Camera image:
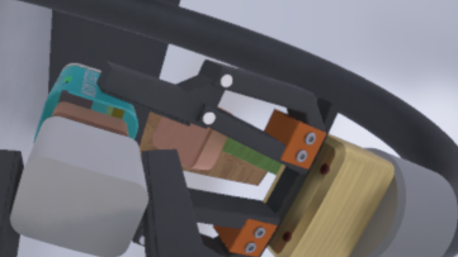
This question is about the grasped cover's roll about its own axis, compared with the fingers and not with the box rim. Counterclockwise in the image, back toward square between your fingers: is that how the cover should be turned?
Yes
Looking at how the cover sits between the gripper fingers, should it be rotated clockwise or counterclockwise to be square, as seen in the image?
Counterclockwise
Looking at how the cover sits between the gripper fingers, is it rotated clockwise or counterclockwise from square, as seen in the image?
Clockwise
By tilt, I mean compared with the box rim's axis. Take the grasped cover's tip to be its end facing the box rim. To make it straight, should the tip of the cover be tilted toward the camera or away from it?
The tip should be tilted 4° away from the camera.
